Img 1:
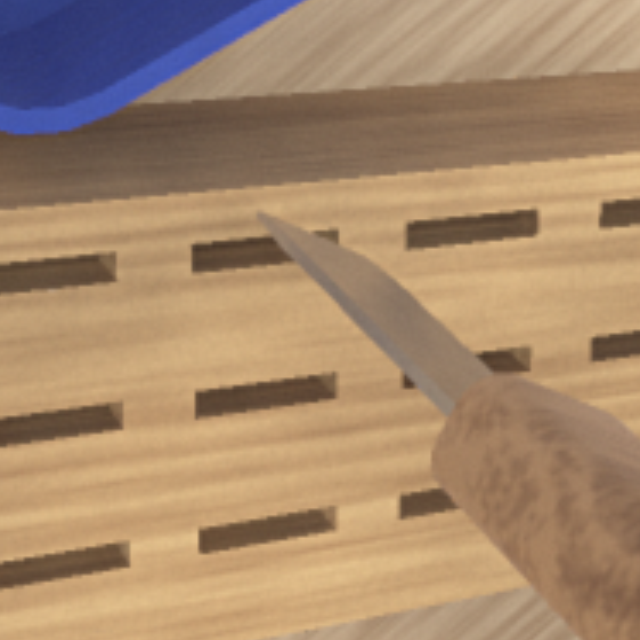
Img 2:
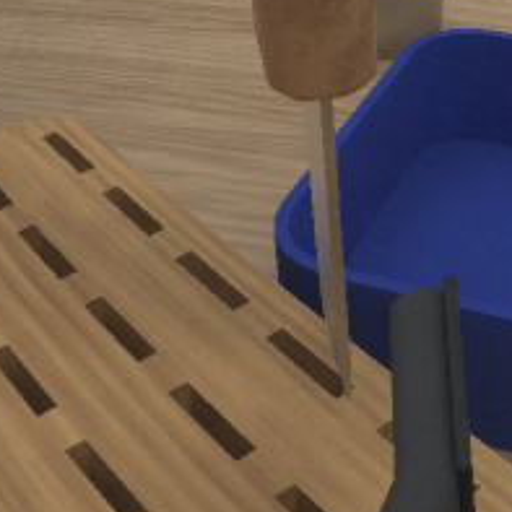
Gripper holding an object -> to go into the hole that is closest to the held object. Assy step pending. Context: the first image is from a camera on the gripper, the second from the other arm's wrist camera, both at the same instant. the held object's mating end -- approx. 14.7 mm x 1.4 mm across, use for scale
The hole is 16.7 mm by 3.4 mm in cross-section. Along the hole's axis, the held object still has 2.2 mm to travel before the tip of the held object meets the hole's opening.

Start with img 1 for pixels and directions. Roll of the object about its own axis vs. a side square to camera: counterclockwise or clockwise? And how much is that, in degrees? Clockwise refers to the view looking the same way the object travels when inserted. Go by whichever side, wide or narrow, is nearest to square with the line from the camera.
19° counterclockwise

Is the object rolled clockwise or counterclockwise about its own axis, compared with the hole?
clockwise

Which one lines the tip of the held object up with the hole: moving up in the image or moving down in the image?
down

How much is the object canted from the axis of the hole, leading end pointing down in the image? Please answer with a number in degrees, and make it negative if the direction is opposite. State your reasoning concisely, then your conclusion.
Leading end at (312, 236)
50 mm back along its center line: (523, 444)
If it were straight, that would be at (504, 424)
The difference has a component of 25.0 px down in the image
At about 9.97 px/mm, that's 25.0 / 9.97 = 2.5 mm
Its tail end leans asin(2.5 / 50) = 3° that way, so its leading end points up in the image
Answer: -3
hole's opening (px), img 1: (266, 251)
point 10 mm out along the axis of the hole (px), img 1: (296, 283)
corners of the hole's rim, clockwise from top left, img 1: (190, 243), (338, 228), (338, 258), (191, 274)
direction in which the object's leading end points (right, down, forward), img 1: [-0.50, -0.46, 0.74]
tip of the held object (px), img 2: (338, 361)
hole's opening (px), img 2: (308, 362)
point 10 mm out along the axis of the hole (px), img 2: (303, 310)
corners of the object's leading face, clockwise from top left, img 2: (326, 326), (331, 325), (351, 398), (345, 399)
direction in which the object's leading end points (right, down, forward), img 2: [-0.02, 0.80, 0.60]
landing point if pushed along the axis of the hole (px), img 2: (339, 372)
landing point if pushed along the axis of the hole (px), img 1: (305, 229)
